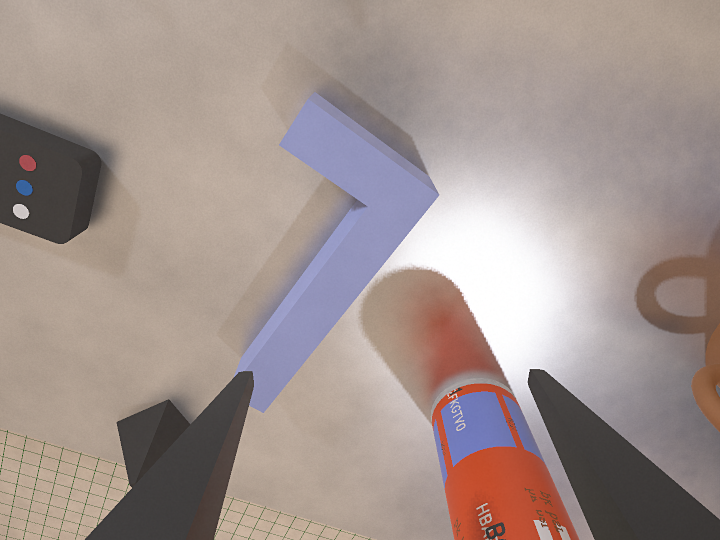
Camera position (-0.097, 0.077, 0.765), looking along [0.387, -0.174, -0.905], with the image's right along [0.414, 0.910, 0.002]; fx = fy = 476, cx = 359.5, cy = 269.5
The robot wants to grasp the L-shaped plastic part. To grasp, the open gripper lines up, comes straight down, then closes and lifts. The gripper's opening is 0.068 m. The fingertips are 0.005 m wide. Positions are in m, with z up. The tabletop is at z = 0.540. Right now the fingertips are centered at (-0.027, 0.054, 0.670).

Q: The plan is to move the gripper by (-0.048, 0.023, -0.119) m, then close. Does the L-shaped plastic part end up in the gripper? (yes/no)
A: no

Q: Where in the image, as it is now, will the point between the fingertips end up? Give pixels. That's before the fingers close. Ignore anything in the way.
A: (380, 101)

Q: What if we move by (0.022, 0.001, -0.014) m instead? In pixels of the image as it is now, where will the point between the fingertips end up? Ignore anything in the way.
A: (421, 400)

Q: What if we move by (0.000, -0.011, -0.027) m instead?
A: (351, 332)

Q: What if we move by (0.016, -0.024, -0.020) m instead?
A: (335, 401)

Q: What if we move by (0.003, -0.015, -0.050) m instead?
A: (344, 306)
